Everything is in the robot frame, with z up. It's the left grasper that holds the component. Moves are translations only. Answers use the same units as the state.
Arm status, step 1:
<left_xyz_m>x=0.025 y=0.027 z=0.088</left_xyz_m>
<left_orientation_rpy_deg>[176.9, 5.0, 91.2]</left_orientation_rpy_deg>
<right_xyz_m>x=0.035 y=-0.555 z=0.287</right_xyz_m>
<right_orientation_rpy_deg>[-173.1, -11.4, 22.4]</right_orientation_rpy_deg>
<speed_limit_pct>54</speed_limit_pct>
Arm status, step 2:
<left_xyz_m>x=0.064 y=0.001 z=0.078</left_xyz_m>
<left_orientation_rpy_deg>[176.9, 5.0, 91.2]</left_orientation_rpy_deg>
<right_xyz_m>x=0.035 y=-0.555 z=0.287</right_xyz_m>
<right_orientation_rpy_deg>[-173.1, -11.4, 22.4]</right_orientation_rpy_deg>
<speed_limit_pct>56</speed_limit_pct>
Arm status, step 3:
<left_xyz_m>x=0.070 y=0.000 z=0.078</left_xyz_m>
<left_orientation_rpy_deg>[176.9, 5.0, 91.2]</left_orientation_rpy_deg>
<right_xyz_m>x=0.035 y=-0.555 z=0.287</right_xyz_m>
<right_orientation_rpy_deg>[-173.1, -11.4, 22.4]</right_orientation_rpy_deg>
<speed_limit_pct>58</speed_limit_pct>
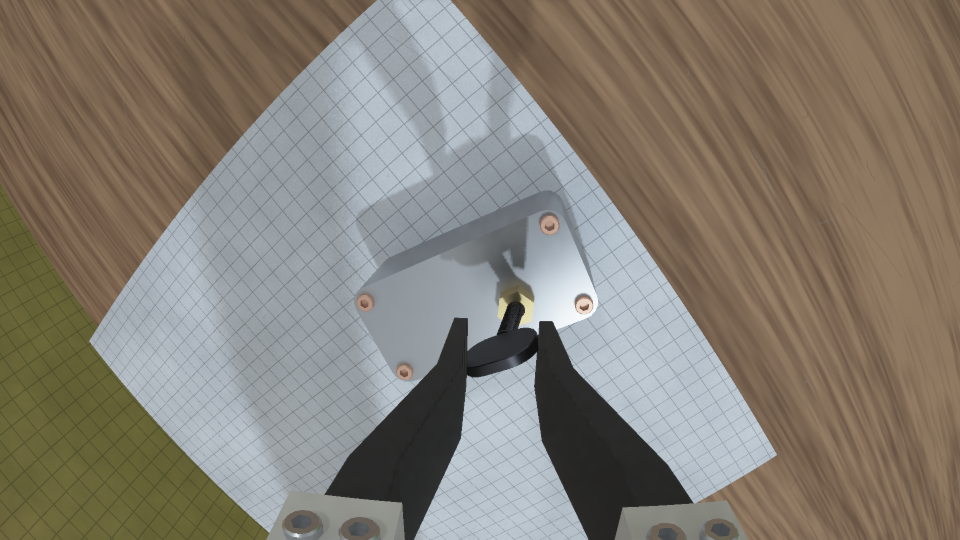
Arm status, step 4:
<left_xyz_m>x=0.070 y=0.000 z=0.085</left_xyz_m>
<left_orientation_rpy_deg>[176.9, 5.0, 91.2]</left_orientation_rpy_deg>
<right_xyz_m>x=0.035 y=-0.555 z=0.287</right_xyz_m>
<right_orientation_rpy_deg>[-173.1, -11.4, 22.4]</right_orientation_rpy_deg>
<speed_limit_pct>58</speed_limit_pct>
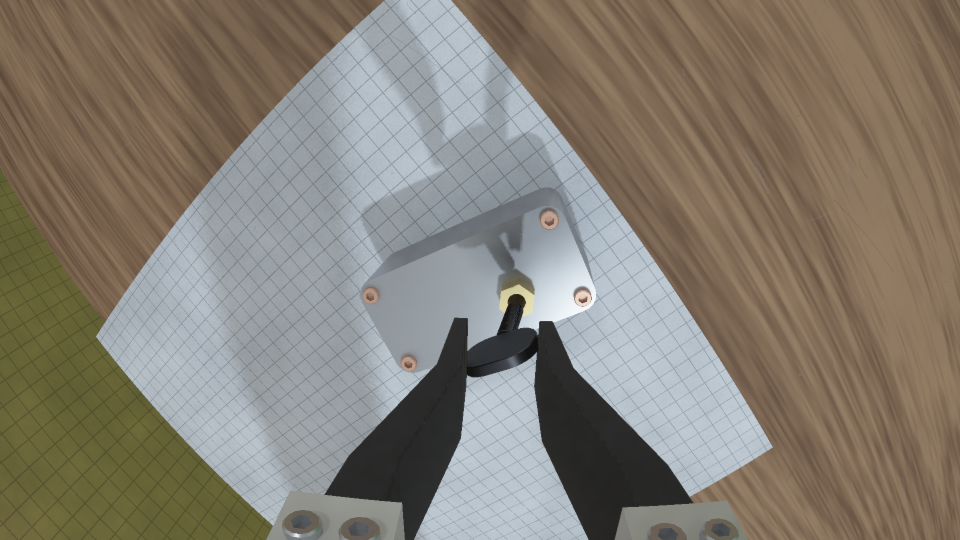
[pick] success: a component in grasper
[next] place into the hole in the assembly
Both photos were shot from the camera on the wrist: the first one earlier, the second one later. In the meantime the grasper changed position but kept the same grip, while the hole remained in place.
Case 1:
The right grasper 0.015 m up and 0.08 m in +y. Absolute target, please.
x=0.035 y=-0.475 z=0.302
